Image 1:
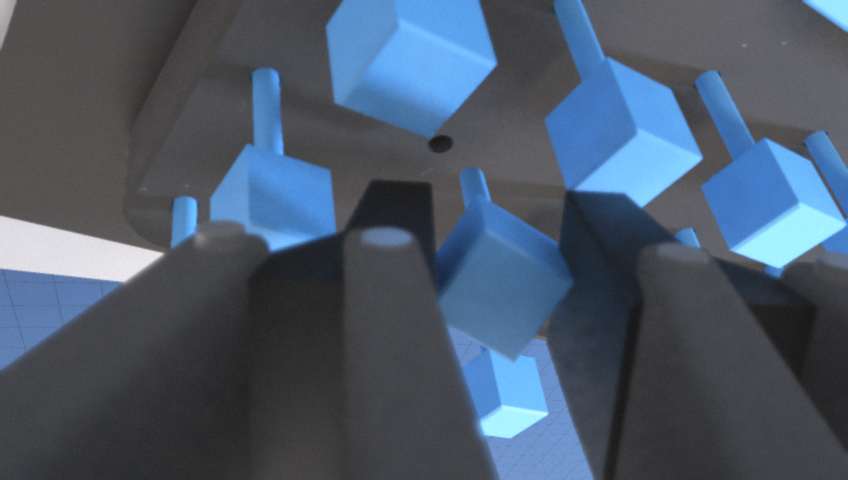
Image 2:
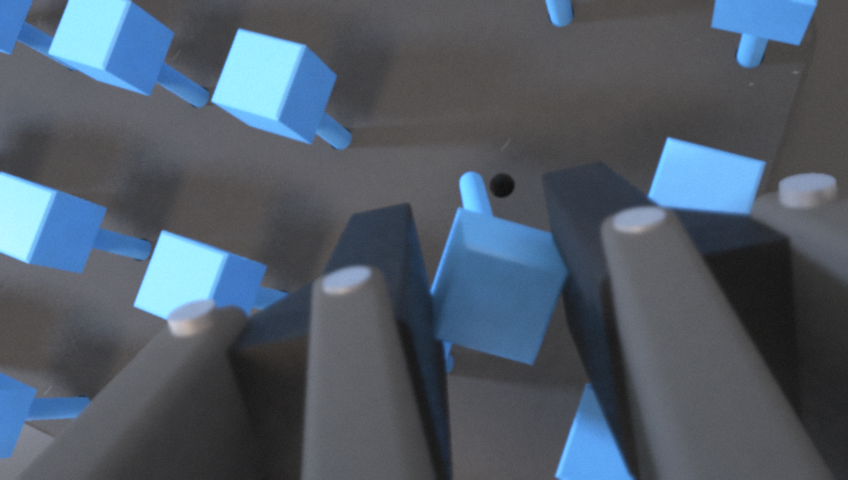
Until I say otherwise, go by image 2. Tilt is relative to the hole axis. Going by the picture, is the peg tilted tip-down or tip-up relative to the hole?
tip-up

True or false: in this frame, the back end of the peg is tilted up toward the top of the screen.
False

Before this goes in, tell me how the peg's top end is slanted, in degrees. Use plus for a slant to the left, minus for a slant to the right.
-14°

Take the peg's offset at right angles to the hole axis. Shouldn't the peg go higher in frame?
Yes

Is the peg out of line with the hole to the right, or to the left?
left

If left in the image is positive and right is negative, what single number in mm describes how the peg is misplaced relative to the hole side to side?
+4.0 mm
